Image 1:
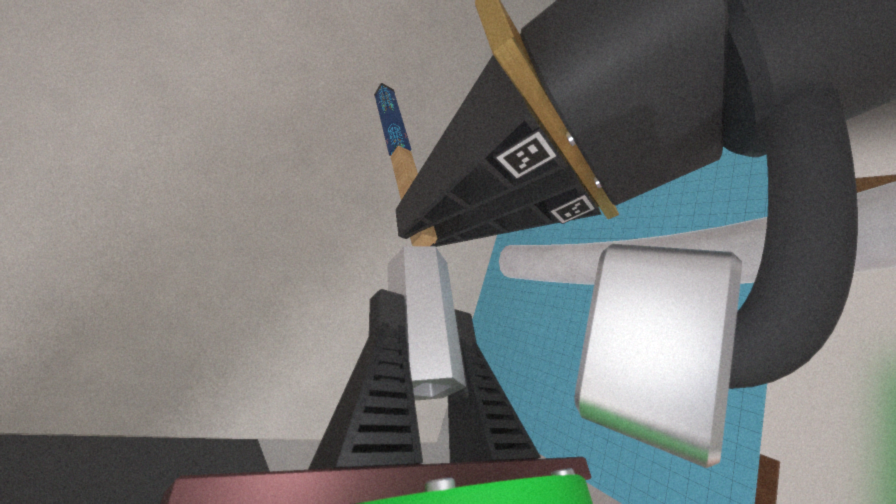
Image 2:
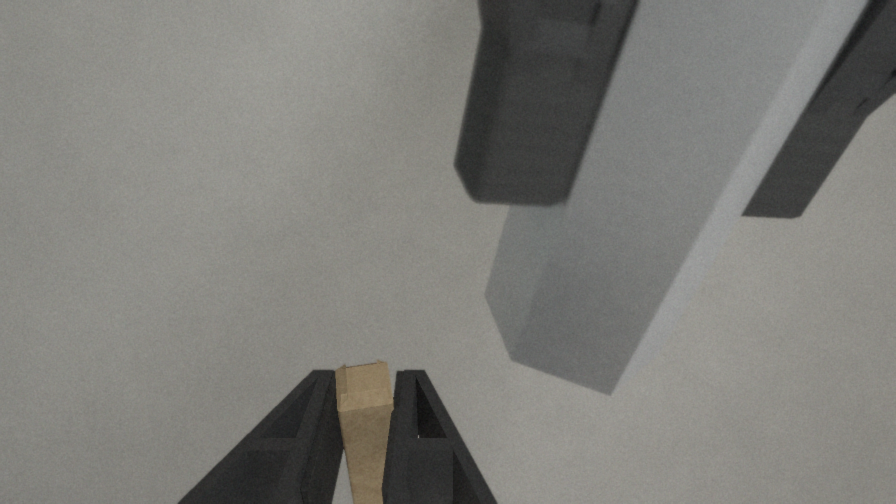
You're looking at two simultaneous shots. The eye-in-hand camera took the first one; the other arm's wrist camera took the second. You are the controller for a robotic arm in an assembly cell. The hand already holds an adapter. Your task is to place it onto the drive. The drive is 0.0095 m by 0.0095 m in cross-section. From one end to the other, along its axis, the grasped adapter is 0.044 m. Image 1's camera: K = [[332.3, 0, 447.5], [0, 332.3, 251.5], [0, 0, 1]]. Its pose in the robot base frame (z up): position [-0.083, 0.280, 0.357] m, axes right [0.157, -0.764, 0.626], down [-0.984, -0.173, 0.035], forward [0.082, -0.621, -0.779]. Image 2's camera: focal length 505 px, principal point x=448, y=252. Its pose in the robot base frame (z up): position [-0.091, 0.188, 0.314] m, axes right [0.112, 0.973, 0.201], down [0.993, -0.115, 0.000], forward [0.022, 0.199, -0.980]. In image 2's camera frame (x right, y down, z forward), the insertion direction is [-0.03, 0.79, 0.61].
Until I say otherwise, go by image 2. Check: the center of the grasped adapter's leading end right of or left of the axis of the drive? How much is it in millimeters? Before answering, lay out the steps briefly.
Leading end at x=568, y=325, drive at x=362, y=378
Gap along the axis ≈ 28.0 mm
Pushed straight on, it lands at x=536, y=453
Its miss has a component of 175.8 px right
Scale that way ≈ 6.09 px/mm
Offset = 175.8 / 6.09 = 28.9 mm
Final answer: Right, 28.9 mm

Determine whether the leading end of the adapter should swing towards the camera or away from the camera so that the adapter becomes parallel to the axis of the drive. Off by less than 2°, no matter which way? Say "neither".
Away

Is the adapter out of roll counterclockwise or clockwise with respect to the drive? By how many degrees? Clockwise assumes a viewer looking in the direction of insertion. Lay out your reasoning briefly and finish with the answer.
Across its leading end, its midline runs from x=495, y=327 to x=634, y=324
Matched to the drive, that would run from x=495, y=327 to x=634, y=324
So it's rolled about 0°
Final answer: 0°

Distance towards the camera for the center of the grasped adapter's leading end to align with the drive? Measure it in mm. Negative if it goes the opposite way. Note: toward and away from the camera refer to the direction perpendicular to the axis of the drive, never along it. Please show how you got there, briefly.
Image 2: leading end at x=568, y=325, drive at x=362, y=378
Image 1: leading end at x=417, y=262, drive at x=425, y=245
Let g be the gap along the axis, d the offset away from image 2's camera, and s the offset to the right in image 2
s ≈ 28.9 mm
In image 2 it looks 2.4 mm out along the axis: 0.63 g + 0.75 d - 0.19 s = 2.4
In image 1 it looks -4.3 mm across the axis (right is positive): -0.85 d - 0.53 s = -4.3
Solving: g = 28.0 mm, d = -13.0 mm
Final answer: -13.0

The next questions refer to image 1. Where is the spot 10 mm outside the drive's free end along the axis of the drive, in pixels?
x=430, y=262

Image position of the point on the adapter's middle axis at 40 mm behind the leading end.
x=427, y=374

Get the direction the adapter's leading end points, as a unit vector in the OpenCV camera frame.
[-0.12, -0.78, 0.62]

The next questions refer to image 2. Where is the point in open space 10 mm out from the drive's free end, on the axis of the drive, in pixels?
x=358, y=338

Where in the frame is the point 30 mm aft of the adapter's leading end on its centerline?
x=675, y=74

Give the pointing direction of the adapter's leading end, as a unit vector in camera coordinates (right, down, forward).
[-0.18, 0.81, 0.56]

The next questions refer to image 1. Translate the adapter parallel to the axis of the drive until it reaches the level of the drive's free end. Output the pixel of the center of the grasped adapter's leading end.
x=403, y=205

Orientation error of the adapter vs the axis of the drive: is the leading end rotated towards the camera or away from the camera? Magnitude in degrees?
Away, 5°
